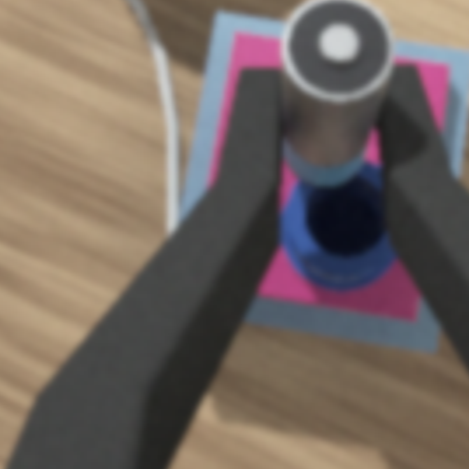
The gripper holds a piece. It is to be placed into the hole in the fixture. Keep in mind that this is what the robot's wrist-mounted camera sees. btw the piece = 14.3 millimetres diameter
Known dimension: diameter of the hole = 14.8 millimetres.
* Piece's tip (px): [324, 147]
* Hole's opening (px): [346, 215]
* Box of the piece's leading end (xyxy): [282, 107, 365, 188]
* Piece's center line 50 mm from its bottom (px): [338, 45]
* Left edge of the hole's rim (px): [304, 215]
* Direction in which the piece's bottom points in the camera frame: [-0.02, 0.31, 0.95]
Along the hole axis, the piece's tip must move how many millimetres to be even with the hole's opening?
Unclear from nearly end-on: about 0 to 15 mm. A look from the side would settle it.
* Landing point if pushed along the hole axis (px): [323, 152]
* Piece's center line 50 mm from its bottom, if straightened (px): [327, 87]
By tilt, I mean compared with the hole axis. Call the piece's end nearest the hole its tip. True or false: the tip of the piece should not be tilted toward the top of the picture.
False
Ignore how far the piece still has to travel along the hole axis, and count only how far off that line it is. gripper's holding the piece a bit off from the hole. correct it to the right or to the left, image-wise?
to the right
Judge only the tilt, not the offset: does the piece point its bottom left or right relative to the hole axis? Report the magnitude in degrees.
Left, 2°
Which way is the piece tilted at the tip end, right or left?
Left
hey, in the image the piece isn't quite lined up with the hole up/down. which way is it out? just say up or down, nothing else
up
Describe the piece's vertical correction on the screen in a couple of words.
Move it down
